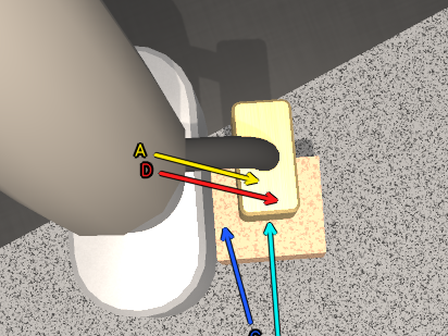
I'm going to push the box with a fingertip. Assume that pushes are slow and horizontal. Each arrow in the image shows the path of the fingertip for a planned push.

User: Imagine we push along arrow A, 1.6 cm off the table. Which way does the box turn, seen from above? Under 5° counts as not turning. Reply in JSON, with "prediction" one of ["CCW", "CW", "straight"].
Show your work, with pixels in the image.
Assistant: The push goes from (155, 154) to (256, 180).
In the image, it goes mostly right.
The center of mass is at (269, 212).
The push's line passes above the center of mass.
Pushing right, above the center of mass, turns it clockwise.
Answer: {"prediction": "CW"}
